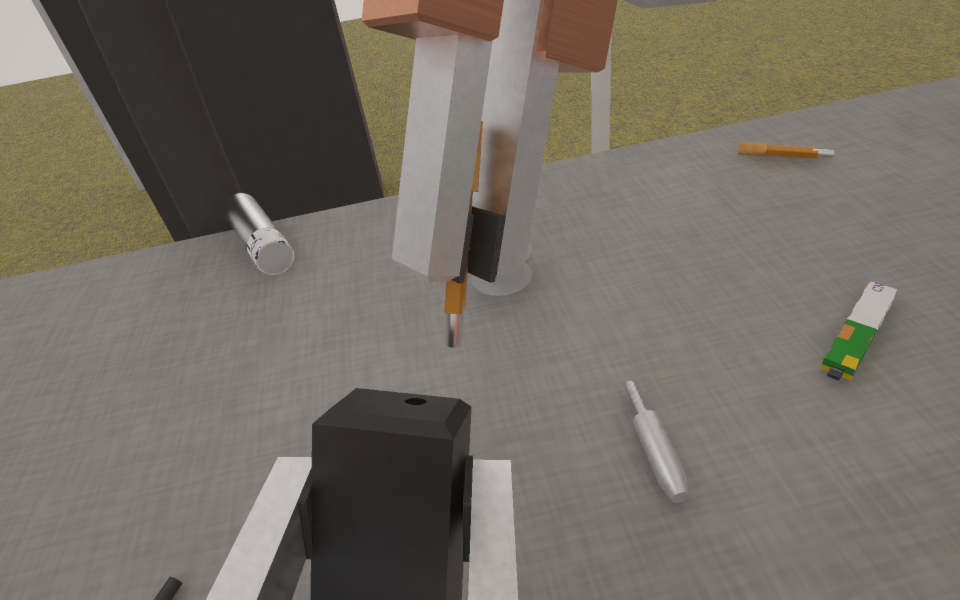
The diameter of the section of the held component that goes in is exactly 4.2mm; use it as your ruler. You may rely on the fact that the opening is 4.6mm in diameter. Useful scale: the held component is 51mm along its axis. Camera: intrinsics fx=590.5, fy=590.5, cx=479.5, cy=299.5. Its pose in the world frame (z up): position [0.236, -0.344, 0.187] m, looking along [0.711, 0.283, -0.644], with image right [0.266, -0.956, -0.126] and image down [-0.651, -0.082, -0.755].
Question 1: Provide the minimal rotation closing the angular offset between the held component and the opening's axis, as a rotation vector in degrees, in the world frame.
[-1, 0, 0]

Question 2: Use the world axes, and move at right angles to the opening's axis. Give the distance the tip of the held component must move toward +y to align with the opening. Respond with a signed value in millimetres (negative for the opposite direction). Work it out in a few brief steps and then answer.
Move to the right ≈ -7.8 mm, along [0.29, -0.94, -0.20]
Move away from the viewer ≈ -15.0 mm, along [0.79, 0.35, -0.51]
y: -7.8 × -0.94 + -15.0 × 0.35 = 2.1 mm
So: 2.1

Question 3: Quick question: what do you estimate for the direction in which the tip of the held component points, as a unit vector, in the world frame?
[-0.55, 0.03, -0.83]

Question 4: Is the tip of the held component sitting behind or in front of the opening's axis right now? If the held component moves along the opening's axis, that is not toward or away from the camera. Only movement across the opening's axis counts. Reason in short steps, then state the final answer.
Tip at [452, 345], opening at [415, 401]
Gap along the axis ≈ 8.8 mm
Pushed straight in, it lands at [451, 381]
Its miss has a component of 20.5 px away from the viewer
Scale that way ≈ 1.37 px/mm
Offset = 20.5 / 1.37 = 15.0 mm
So: Behind

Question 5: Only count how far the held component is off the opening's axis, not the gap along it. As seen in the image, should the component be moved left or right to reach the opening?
Left

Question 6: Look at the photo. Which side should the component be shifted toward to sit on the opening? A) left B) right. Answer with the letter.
A

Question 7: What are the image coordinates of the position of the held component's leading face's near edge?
[453, 347]

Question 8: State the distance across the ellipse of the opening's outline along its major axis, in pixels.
22 px

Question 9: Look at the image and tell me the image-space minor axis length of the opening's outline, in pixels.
7 px

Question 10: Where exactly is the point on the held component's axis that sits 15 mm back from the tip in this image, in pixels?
[456, 283]

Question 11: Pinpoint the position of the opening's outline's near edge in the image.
[415, 405]

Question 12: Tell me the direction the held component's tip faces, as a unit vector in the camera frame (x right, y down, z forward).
[-0.07, 0.99, 0.15]

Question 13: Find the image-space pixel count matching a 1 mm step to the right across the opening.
4.7

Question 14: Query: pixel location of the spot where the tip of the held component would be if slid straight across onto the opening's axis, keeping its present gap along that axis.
[417, 361]

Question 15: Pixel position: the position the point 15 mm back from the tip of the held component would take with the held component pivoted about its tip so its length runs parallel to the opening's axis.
[455, 282]
